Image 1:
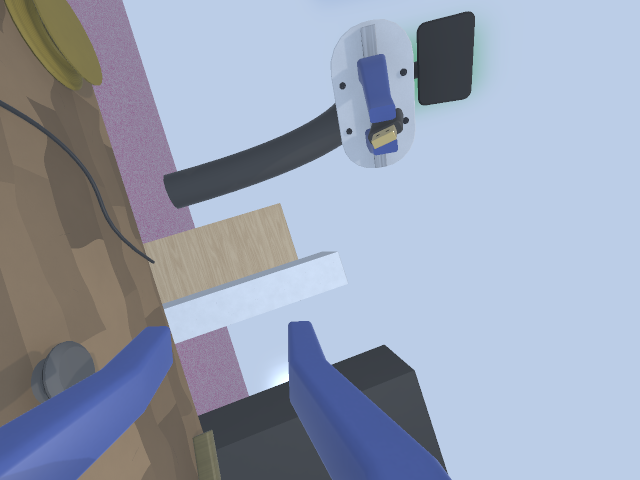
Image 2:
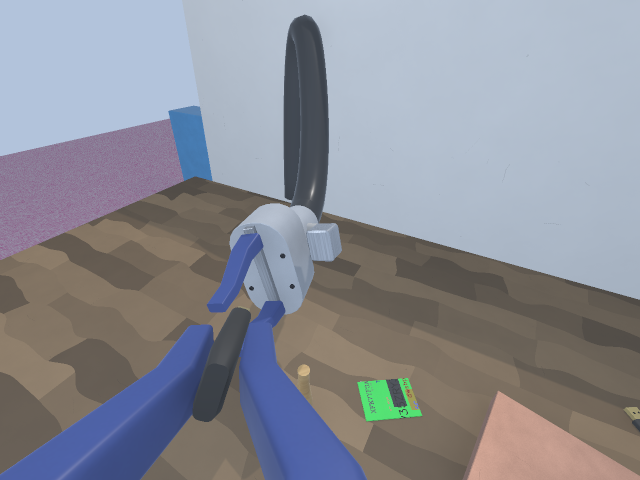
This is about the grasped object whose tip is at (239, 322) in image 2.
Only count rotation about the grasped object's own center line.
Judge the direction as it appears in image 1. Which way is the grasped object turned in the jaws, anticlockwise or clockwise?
Anticlockwise

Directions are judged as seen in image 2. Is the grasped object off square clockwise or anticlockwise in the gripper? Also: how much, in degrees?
18° clockwise

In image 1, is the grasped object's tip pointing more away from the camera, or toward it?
Toward

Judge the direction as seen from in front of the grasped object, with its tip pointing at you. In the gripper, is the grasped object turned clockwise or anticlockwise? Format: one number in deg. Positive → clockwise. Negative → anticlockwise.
-18
